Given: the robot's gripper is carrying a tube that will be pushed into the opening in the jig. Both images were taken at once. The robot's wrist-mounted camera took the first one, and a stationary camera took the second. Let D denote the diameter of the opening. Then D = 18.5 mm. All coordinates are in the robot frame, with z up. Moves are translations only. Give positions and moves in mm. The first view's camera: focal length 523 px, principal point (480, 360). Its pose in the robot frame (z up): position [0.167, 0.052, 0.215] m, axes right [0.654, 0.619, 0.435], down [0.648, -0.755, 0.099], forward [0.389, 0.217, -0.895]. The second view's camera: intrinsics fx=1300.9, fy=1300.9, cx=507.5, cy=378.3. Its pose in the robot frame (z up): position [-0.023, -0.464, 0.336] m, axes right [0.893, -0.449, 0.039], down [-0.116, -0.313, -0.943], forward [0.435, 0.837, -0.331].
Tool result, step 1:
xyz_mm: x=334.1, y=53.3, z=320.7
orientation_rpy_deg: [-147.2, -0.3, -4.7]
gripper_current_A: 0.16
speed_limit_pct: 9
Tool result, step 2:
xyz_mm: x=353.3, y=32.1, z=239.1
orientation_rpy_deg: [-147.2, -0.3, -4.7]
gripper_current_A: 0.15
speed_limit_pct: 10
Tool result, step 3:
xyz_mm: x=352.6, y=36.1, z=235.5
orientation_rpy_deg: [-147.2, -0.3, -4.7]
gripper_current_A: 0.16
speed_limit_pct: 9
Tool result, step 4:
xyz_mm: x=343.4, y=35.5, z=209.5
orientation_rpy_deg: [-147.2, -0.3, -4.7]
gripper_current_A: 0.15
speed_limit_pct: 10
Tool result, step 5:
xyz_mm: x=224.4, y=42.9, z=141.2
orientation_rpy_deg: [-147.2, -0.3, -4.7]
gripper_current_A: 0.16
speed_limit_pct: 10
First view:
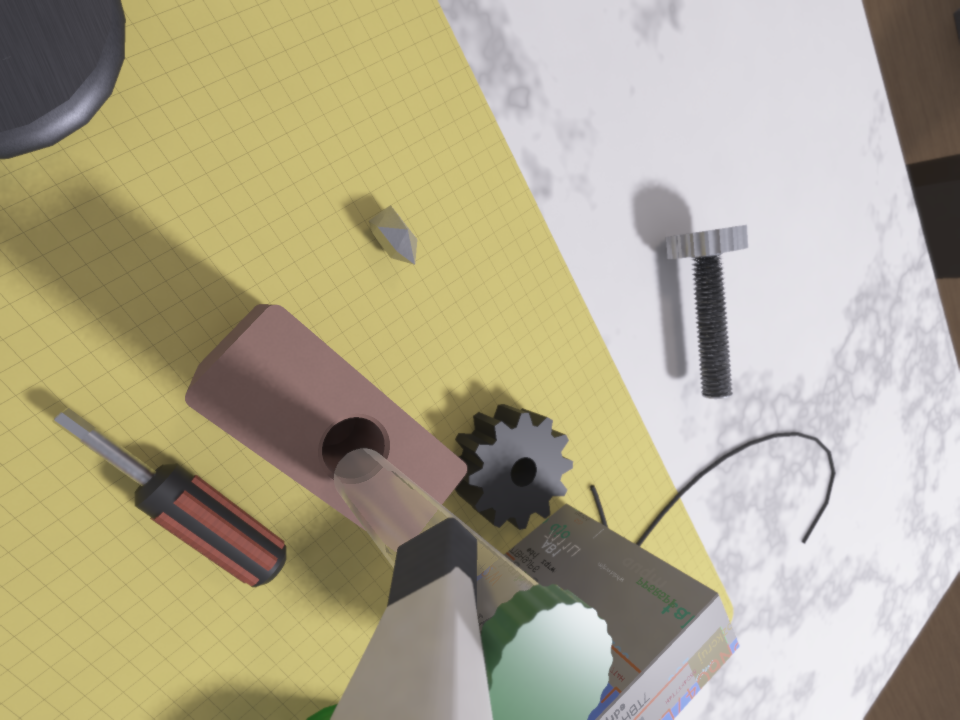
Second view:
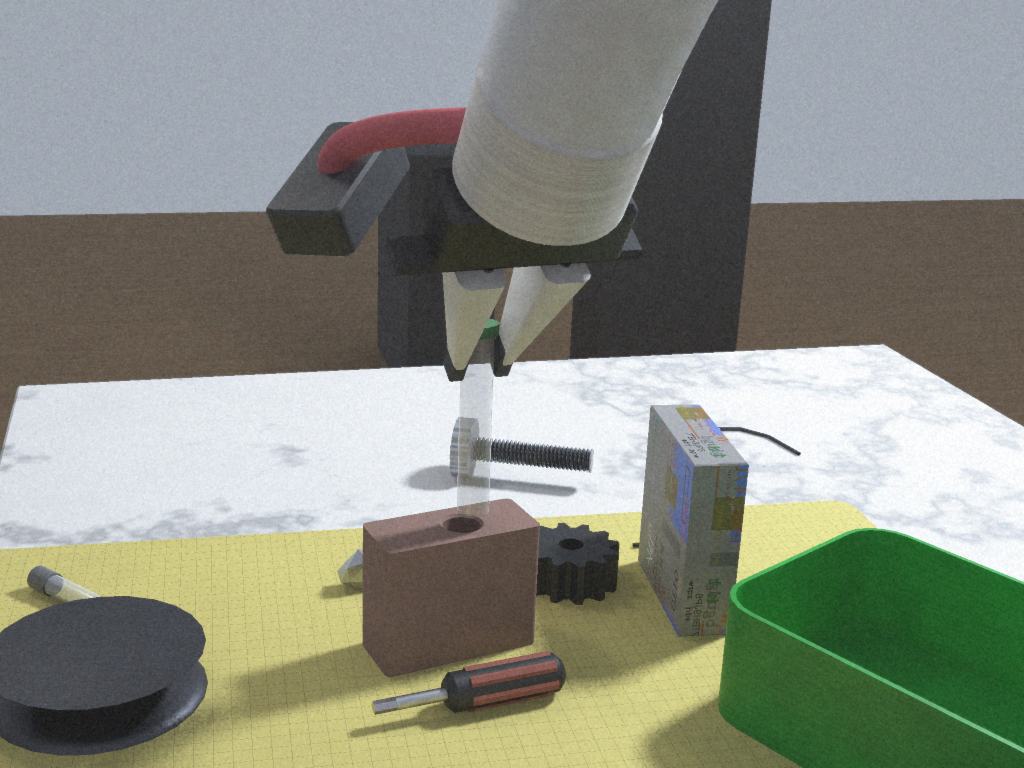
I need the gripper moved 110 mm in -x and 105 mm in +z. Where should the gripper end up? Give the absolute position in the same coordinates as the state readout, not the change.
x=114.4, y=42.9, z=246.2

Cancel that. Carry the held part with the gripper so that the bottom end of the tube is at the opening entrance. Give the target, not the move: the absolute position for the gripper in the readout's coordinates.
x=220.7, y=47.0, z=134.3

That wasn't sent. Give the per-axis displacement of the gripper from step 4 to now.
x=-119.0, y=7.4, z=-68.3

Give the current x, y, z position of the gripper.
x=224.4, y=42.9, z=141.2
